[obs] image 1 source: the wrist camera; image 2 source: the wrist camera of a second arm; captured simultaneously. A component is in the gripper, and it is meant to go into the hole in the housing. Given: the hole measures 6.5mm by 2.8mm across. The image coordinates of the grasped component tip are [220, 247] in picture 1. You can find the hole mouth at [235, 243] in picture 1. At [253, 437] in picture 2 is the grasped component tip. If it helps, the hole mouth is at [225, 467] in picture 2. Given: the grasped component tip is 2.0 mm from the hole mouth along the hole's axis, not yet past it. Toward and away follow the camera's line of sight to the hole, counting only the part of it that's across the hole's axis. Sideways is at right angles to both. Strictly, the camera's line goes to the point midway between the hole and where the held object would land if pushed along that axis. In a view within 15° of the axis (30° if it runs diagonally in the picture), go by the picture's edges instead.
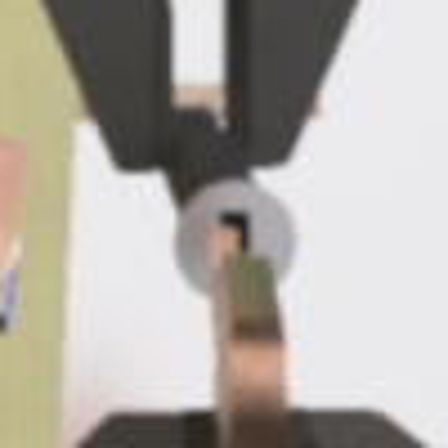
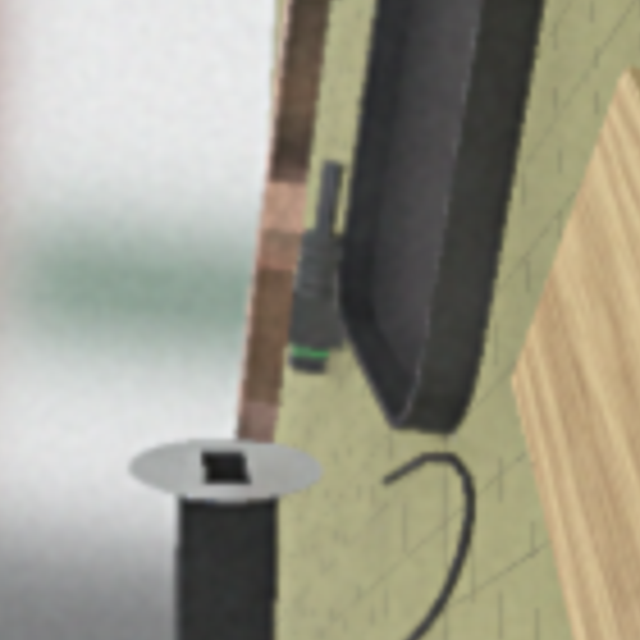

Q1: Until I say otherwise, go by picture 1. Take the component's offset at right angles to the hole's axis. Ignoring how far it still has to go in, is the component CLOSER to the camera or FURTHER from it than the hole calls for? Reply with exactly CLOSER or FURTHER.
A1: CLOSER
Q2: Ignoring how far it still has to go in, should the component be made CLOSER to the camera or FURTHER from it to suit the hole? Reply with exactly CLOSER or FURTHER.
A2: FURTHER
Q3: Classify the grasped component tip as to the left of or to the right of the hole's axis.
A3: Left
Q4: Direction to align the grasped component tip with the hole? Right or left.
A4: Right
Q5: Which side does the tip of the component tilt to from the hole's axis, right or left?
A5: Right
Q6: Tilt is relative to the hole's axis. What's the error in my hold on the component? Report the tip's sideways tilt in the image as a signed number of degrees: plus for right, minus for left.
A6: 5.5°
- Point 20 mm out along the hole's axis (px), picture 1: [274, 322]
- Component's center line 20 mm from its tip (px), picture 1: [231, 331]
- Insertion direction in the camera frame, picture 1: [-0.08, -0.07, 0.99]
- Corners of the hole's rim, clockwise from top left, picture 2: [200, 451], [244, 451], [251, 485], [204, 484]
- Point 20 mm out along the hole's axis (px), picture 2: [229, 144]
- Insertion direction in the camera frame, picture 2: [0.00, 0.98, 0.21]
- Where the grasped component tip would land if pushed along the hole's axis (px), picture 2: [252, 469]
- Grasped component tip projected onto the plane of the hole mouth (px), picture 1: [217, 240]
